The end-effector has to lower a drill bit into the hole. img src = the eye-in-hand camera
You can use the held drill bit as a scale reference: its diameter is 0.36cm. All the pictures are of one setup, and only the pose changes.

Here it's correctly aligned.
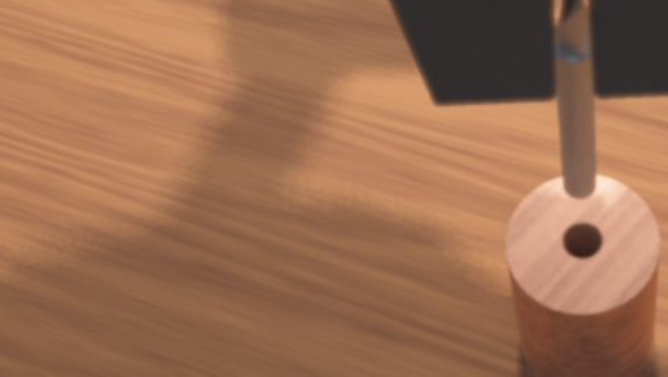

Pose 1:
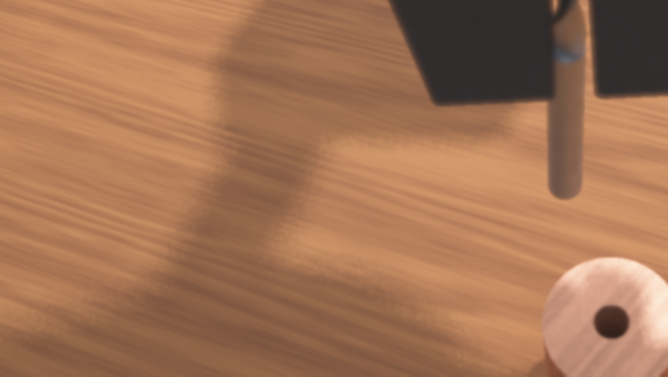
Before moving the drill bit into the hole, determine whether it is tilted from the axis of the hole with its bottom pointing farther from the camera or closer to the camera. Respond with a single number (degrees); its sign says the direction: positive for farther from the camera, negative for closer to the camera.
-0.1

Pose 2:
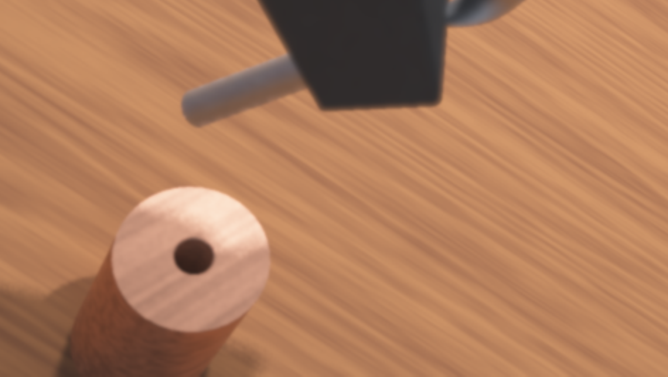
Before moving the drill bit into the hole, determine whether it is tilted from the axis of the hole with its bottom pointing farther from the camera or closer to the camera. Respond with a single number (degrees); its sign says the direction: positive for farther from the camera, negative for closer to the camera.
-8.4

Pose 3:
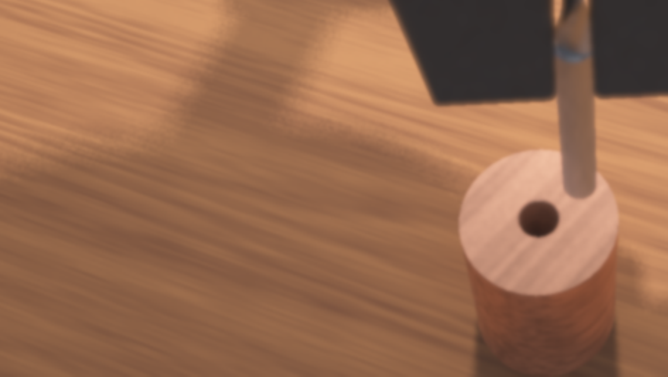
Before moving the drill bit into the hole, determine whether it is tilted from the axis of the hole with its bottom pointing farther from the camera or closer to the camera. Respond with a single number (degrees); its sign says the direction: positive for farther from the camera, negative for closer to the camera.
-2.3
